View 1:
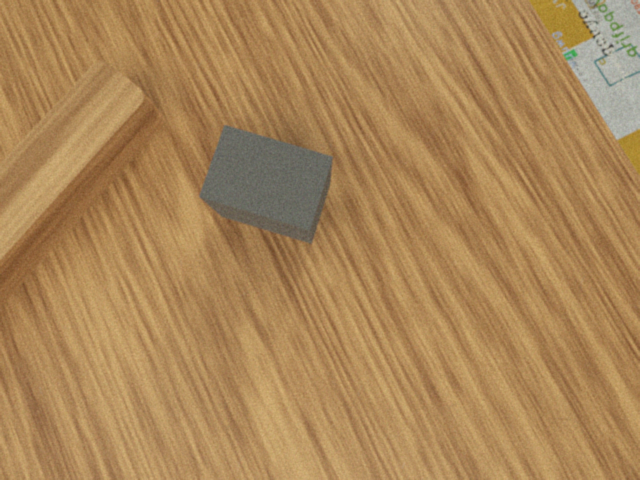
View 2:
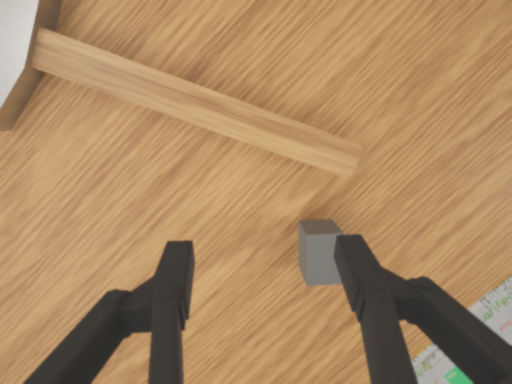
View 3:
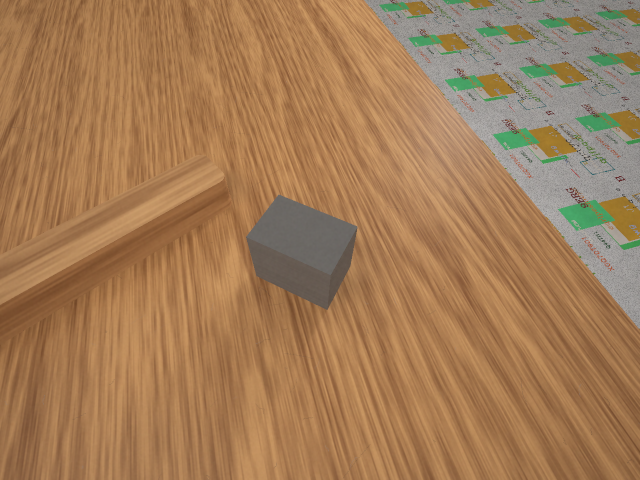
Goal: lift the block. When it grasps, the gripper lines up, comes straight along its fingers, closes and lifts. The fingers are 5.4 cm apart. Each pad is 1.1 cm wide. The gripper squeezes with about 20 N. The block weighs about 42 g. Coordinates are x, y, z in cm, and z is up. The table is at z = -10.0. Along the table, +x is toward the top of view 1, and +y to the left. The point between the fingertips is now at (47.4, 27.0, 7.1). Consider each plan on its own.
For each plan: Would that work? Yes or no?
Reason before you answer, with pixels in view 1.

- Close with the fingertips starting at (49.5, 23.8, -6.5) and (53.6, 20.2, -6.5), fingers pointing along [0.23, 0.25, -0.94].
Open fingertips: (137, 212) and (238, 109)
Their height above the table: 3.5 cm
Way in: clear.
The fingers overlap it by 0.4 cm from their tips.
They meet a corner or a slope.
That's too steep for friction to hold.
Answer: No

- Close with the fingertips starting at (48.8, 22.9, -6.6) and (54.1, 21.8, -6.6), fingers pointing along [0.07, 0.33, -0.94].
Open fingertips: (161, 232) and (198, 98)
Their height above the table: 3.4 cm
Way in: clear.
Between the pads: nothing. They close 0.4 cm to the side of it.
Answer: No

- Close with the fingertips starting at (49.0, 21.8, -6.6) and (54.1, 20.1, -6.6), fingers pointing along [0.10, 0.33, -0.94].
Open fingertips: (193, 228) and (241, 98)
Their height above the table: 3.4 cm
Way in: clear.
The fingers overlap it by 0.6 cm from their tips.
Width at the pads: 2.8 cm
Once gripped, the pads press on it head-on.
Weight: about 42 g
Center of mass: (271, 189)
The pads can hold that.
Answer: Yes

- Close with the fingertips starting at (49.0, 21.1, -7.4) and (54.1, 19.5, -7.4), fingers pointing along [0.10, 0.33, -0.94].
Open fingertips: (216, 231) and (261, 106)
Their height above the table: 2.6 cm
Way in: clear.
The fingers overlap it by 1.4 cm from their tips.
Width at the pads: 2.8 cm
Once gripped, the pads press on it head-on.
Weight: about 42 g
Center of mass: (271, 189)
The pads can hold that.
Answer: Yes

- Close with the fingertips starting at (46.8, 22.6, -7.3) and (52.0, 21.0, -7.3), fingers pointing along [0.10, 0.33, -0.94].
Open fingertips: (174, 286) and (221, 156)
Their height above the table: 2.7 cm
Way in: a finger hits the block at (239, 154).
Answer: No
